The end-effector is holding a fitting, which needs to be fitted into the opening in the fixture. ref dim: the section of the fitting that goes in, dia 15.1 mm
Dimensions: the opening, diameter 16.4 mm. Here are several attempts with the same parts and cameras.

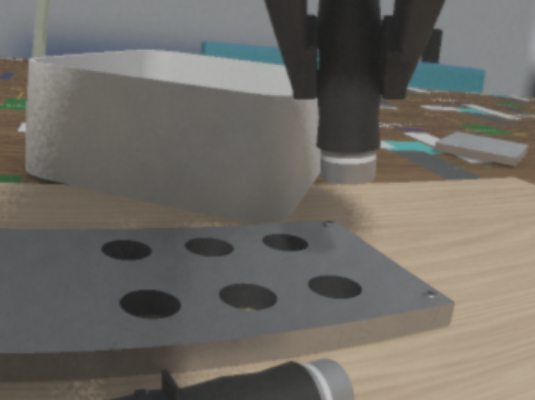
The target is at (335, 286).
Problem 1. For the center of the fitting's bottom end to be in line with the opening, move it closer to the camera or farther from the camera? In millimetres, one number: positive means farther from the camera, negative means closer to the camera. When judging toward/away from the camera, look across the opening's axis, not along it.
5.6
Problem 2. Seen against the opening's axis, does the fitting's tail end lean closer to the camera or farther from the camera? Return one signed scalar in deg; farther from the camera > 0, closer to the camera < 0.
-1

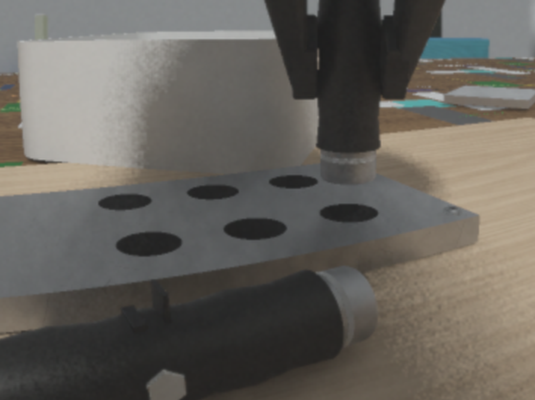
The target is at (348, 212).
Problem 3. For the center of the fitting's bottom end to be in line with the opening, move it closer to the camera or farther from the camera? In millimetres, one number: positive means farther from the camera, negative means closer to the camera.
-0.3
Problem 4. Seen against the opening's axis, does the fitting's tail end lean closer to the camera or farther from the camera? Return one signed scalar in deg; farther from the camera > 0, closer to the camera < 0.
0

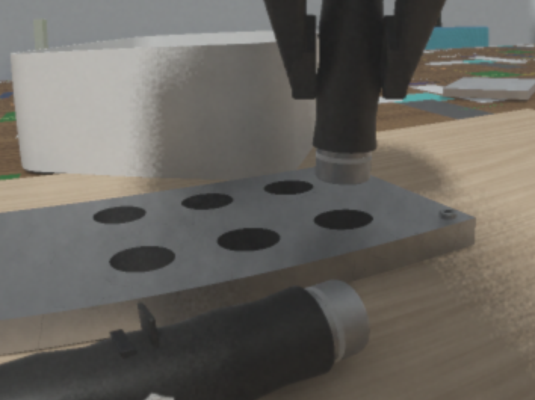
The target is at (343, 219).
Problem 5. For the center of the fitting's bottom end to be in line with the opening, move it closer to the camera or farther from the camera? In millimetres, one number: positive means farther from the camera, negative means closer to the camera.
-2.5

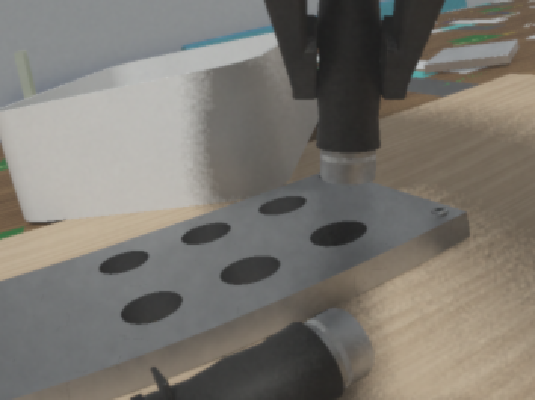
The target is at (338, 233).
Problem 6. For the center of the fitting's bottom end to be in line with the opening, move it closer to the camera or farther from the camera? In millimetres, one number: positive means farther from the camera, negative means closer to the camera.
-0.2
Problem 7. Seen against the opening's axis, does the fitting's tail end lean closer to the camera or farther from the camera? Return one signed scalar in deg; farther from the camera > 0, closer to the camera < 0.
2

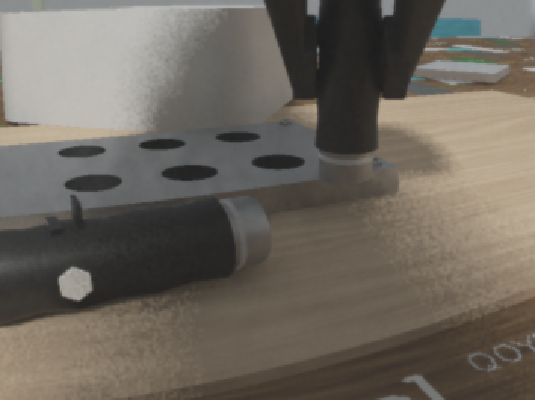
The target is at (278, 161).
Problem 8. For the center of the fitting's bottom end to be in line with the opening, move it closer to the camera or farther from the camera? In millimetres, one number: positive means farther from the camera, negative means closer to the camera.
15.9
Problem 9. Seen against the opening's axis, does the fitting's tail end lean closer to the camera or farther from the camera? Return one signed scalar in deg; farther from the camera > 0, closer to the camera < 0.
-2

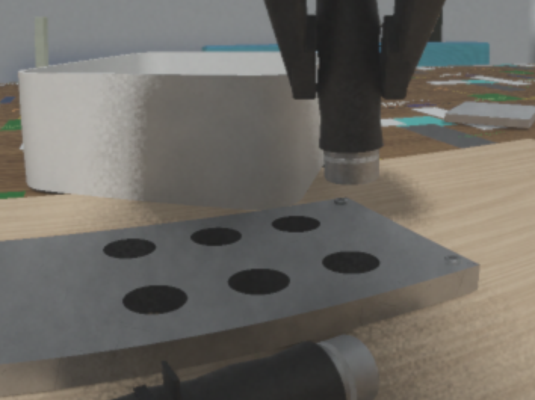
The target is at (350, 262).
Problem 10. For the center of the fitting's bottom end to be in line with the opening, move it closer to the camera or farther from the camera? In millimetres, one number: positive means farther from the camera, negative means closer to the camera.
-2.1

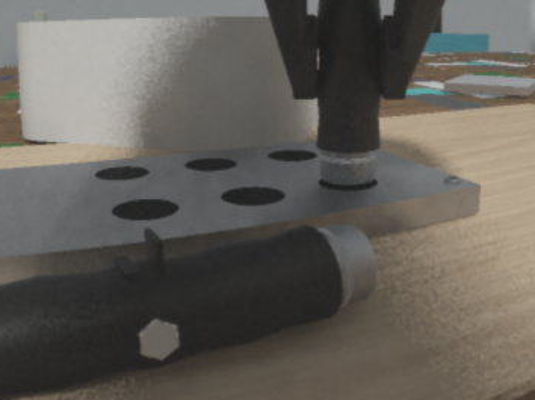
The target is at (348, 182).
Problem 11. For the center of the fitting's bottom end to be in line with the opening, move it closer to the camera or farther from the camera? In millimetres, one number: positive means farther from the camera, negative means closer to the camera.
0.0
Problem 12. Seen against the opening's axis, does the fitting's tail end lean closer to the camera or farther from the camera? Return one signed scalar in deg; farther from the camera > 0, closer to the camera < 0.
0

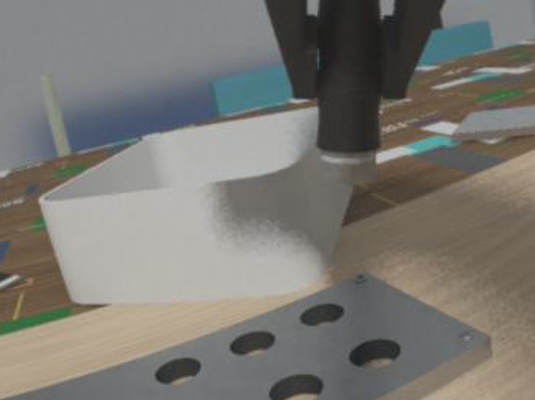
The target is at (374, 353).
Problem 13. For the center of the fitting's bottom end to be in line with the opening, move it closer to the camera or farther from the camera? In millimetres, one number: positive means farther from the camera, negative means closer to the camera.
3.6
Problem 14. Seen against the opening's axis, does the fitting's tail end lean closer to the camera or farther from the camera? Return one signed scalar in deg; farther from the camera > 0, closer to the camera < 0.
0
